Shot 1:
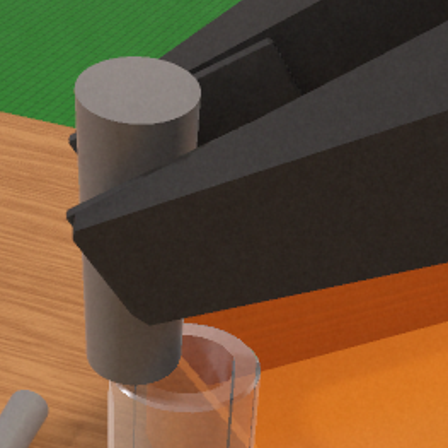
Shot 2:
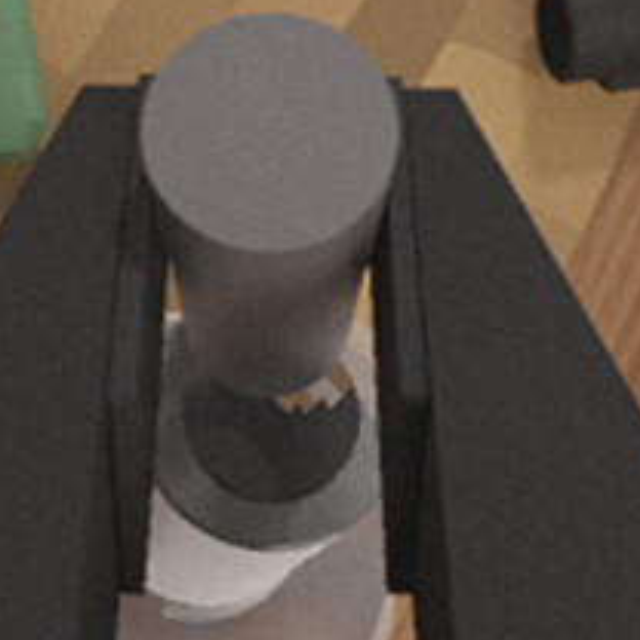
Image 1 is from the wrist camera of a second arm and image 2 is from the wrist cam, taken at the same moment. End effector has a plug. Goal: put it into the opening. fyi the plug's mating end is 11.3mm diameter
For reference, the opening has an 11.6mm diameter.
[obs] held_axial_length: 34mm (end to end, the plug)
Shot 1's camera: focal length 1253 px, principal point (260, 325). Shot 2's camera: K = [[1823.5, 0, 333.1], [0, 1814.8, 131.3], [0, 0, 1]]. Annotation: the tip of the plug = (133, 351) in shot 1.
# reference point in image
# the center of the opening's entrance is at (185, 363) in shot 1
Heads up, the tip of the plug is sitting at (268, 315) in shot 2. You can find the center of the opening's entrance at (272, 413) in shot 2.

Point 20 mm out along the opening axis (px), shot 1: (192, 209)
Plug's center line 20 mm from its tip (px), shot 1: (136, 210)
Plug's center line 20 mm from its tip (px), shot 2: (269, 221)
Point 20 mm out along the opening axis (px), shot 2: (329, 342)
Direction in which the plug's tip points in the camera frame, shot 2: [-0.04, 0.35, 0.94]
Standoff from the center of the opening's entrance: 2.0 mm
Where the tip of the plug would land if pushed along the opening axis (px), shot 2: (263, 323)
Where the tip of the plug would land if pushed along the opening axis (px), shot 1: (133, 366)

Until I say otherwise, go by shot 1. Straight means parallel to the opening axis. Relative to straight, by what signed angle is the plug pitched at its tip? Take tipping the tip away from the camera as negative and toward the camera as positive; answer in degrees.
-9°

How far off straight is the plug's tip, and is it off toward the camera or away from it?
9°, away from the camera

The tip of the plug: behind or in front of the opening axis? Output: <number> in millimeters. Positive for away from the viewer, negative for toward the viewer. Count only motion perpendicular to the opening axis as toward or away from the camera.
-1.0

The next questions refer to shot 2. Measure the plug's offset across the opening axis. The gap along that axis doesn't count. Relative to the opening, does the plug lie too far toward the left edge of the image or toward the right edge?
It lies too far toward the left edge.

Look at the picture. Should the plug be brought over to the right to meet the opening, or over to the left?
right

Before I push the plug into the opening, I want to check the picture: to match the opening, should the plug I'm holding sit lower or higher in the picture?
lower
